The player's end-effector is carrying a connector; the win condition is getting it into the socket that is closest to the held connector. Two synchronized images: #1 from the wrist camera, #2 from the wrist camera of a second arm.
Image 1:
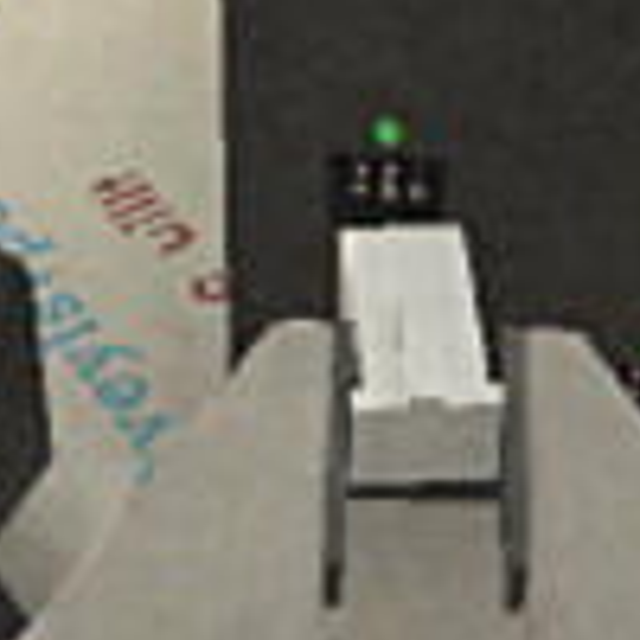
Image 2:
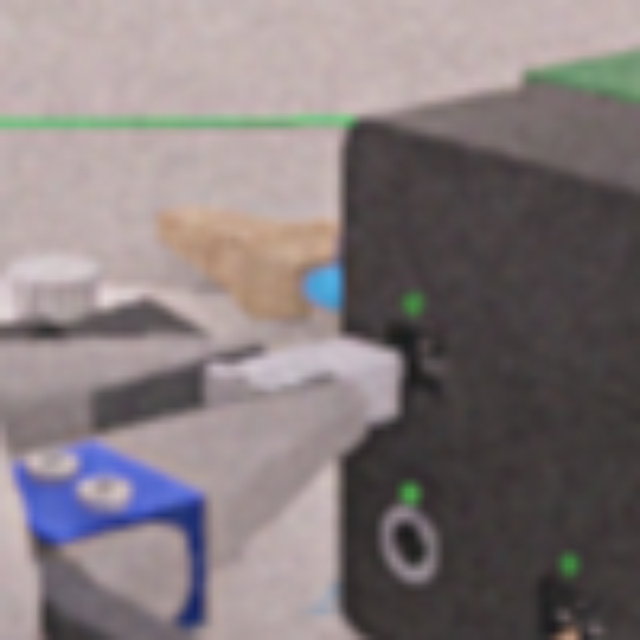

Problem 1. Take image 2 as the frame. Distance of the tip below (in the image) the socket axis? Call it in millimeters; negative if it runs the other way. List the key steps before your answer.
Tip at [368, 376], socket at [413, 357]
Gap along the axis ≈ 8.8 mm
Pushed straight in, it lands at [421, 360]
Its miss has a component of 4.8 px down in the image
Scale that way ≈ 8.34 px/mm
Offset = 4.8 / 8.34 = 0.6 mm
=> 0.6
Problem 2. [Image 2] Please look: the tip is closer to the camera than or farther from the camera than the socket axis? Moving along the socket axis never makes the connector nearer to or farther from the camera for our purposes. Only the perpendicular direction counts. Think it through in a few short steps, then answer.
Image 2: tip at [368, 376], socket at [413, 357]
Image 1: tip at [400, 261], socket at [385, 191]
Let g be the gap along the axis, d the offset away from image 2's camera, and s the offset downward in image 2
s ≈ 0.6 mm
In image 2 it looks 5.8 mm out along the axis: 0.75 g + 0.66 d = 5.8
In image 1 it looks 1.4 mm across the axis (right is positive): -0.91 d + 0.43 s = 1.4
Solving: g = 8.8 mm, d = -1.3 mm
=> closer
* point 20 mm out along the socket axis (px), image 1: [381, 358]
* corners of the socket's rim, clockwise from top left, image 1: [327, 154], [446, 158], [441, 227], [326, 223]
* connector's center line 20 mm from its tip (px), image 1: [424, 432]
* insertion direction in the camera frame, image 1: [0.06, -0.64, 0.77]
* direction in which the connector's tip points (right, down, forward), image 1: [-0.04, -0.60, 0.80]
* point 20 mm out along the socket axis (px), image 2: [287, 395]
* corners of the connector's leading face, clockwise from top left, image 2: [339, 336], [401, 355], [397, 416], [336, 396]
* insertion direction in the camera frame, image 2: [0.73, -0.24, 0.64]
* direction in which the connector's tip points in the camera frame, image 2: [0.66, -0.22, 0.72]
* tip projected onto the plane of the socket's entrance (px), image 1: [401, 191]
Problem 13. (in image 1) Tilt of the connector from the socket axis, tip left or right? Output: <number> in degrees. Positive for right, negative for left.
-6
